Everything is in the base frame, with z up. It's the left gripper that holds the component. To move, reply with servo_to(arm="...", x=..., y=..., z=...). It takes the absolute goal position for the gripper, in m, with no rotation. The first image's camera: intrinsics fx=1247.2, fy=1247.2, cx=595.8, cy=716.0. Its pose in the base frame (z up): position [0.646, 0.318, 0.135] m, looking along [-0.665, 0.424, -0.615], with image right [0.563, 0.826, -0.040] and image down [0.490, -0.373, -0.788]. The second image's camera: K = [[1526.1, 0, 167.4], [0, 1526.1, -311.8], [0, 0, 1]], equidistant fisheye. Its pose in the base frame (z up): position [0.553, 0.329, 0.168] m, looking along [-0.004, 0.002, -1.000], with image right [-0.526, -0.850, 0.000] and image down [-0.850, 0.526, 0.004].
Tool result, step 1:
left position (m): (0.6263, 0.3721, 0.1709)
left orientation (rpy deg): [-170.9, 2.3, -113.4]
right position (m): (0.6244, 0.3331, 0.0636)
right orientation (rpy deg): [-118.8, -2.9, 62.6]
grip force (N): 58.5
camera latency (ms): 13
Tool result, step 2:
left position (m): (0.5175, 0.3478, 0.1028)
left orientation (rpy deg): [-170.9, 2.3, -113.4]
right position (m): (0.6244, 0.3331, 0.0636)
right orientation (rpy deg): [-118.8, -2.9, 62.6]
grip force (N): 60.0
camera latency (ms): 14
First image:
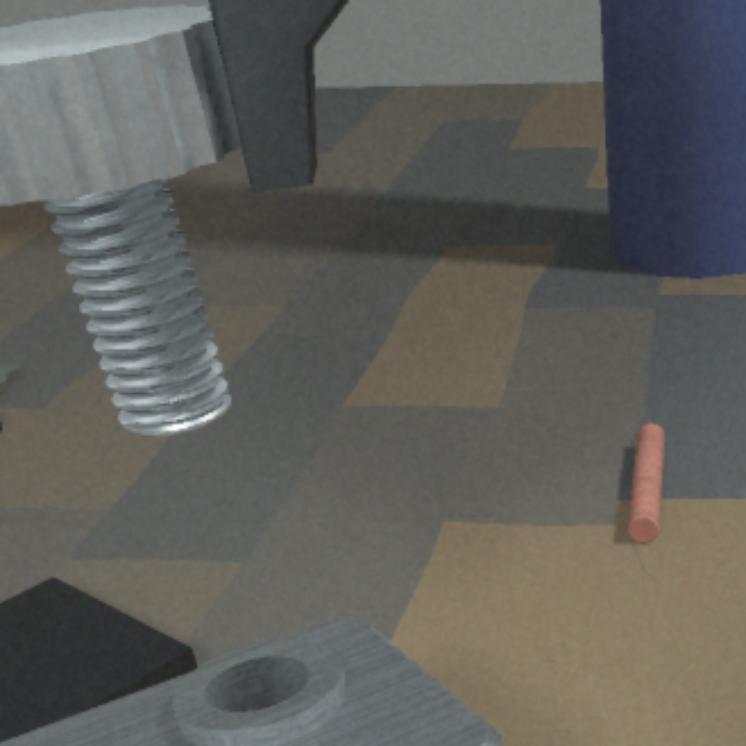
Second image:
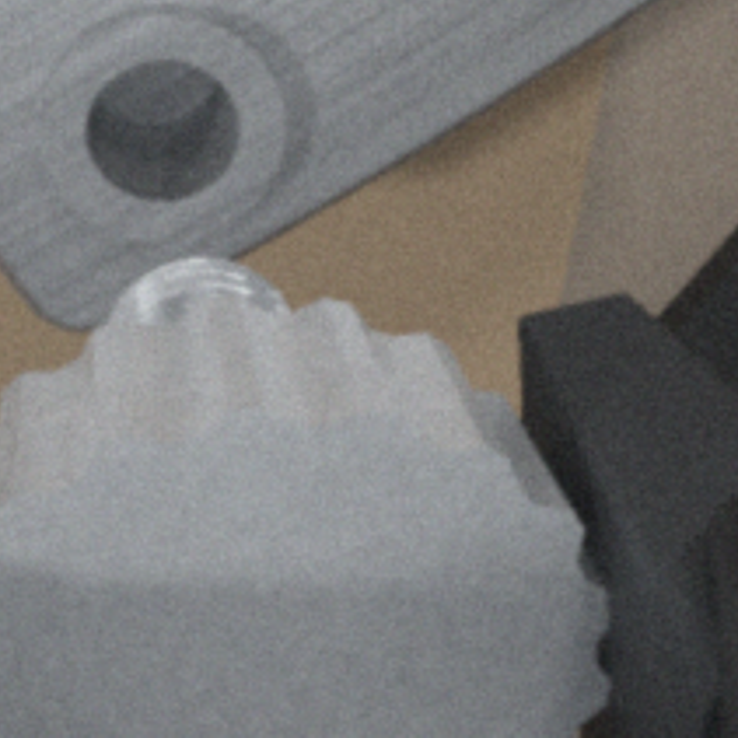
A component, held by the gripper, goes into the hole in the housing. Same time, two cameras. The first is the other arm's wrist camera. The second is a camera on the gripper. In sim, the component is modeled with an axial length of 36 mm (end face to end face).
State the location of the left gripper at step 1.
(0.6263, 0.3721, 0.1709)

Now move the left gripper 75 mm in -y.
servo_to(arm="left", x=0.5175, y=0.2728, z=0.1028)

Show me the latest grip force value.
60.0 N

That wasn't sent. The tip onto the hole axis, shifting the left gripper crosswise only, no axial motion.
servo_to(arm="left", x=0.5186, y=0.3478, z=0.1029)
